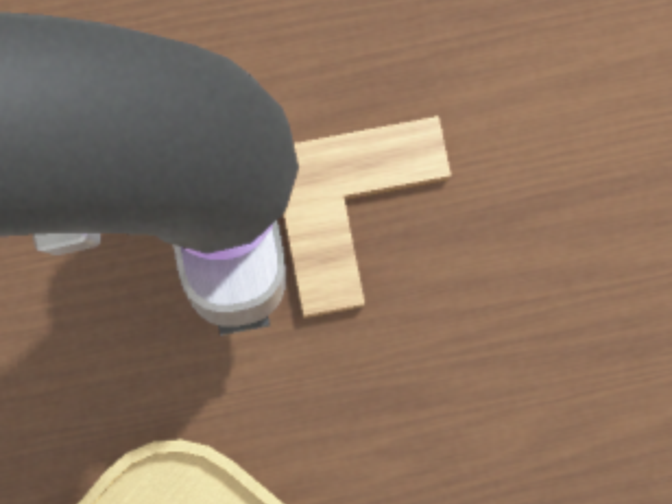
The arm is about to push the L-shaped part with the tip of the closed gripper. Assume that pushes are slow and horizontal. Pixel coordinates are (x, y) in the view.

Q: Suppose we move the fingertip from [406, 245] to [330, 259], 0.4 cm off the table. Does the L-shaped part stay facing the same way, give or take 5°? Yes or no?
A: No
